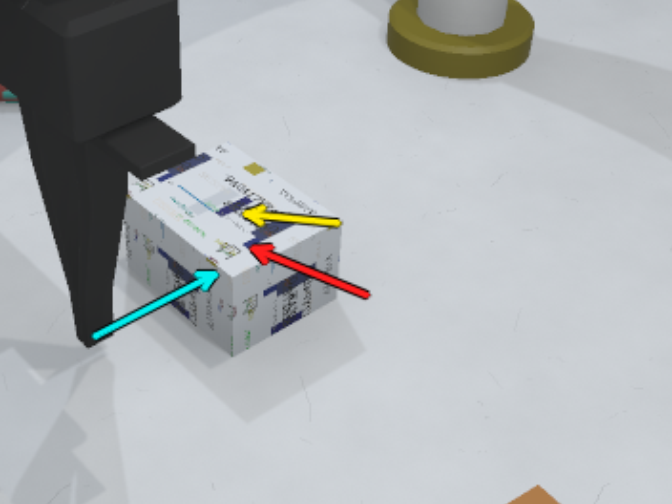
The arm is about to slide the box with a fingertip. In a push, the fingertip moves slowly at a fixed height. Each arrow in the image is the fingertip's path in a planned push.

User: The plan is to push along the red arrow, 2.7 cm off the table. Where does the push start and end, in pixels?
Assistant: From (366, 295) to (253, 248)

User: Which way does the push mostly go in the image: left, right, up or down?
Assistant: left

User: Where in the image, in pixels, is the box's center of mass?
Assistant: (230, 244)

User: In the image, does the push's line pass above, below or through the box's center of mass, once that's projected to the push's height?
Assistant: Through it

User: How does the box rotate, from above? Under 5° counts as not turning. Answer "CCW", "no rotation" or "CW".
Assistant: no rotation
